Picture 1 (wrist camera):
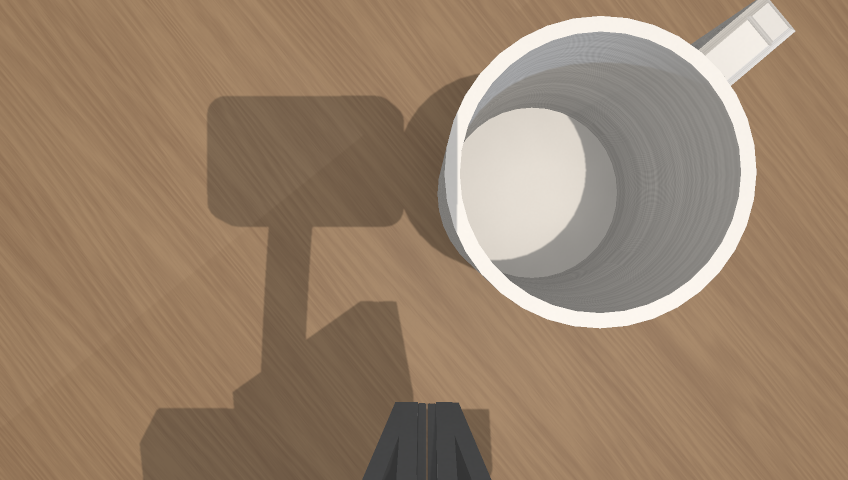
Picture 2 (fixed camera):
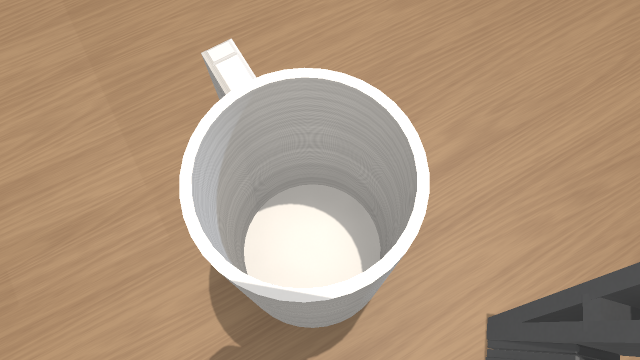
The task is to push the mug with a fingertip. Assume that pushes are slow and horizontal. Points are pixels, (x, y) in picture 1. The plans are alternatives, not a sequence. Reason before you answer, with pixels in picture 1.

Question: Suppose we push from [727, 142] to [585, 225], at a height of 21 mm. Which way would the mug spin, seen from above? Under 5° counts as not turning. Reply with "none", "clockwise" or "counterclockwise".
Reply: Center of mass: [568, 173]
Looking along the push, its line passes 20 mm left of the center of mass.
Pushing on the left turns it clockwise.
Answer: clockwise

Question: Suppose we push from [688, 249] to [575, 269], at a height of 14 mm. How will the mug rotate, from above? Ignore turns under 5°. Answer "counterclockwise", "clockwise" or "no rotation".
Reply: Center of mass: [568, 173]
Looking along the push, its line passes 34 mm left of the center of mass.
Pushing on the left turns it clockwise.
Answer: clockwise

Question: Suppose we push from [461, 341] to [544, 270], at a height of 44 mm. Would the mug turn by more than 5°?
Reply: Center of mass: [568, 173]
Looking along the push, its line passes 19 mm right of the center of mass.
Pushing on the right turns it counterclockwise.
Answer: Yes
